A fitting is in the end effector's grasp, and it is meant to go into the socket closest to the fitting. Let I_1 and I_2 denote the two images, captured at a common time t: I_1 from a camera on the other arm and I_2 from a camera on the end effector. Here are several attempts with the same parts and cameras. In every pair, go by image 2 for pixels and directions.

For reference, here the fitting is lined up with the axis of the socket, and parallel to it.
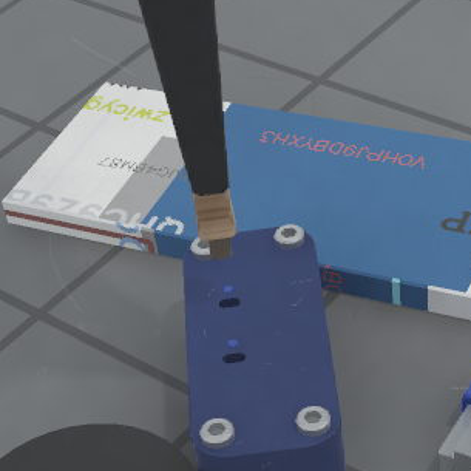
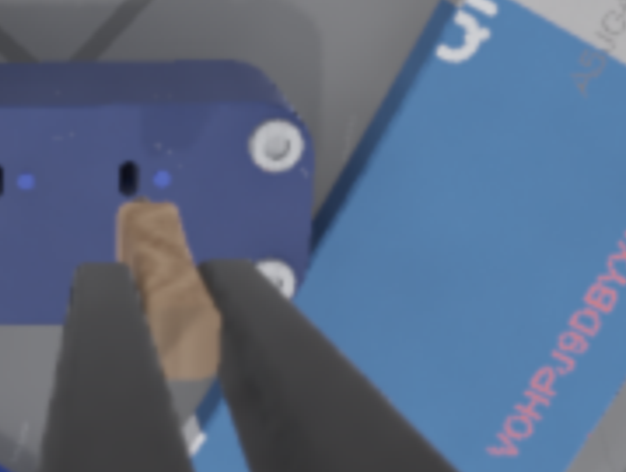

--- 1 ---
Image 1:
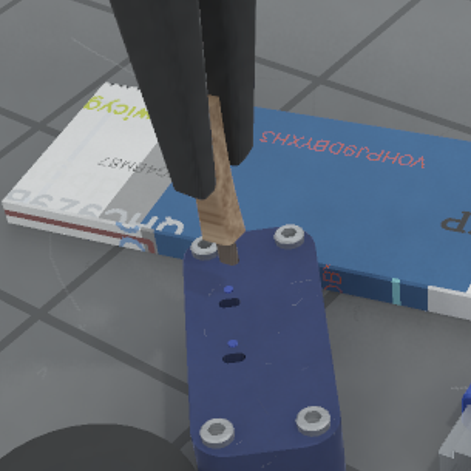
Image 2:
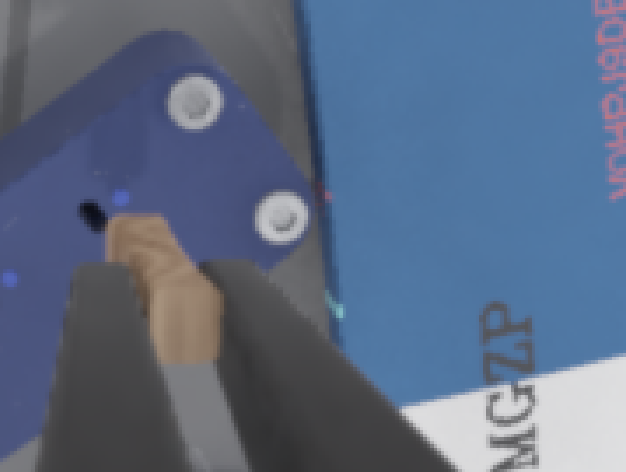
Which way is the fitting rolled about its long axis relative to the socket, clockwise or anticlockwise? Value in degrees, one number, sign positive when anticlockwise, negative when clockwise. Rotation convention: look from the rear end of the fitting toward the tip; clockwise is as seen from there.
-37
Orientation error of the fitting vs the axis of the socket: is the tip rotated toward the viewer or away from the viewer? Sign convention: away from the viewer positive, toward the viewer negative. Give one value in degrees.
3
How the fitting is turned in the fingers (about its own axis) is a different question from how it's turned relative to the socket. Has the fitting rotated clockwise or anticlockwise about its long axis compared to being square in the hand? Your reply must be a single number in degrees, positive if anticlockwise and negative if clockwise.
0
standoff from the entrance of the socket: 9.1 mm
